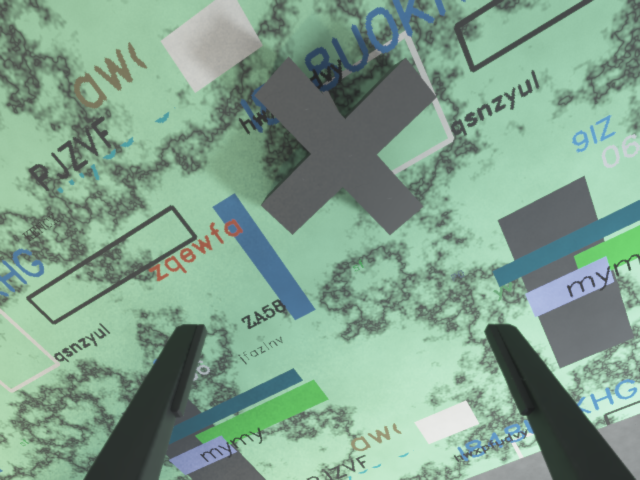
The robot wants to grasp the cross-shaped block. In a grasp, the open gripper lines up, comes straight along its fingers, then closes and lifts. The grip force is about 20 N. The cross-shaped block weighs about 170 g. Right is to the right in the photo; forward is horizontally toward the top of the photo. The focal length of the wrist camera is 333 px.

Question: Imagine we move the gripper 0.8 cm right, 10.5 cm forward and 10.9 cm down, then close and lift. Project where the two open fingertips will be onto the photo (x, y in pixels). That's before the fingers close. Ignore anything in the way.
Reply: (260, 39) and (437, 40)

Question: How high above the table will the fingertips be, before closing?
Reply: 3.9 cm

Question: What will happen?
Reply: The fingers miss it, and close on air.
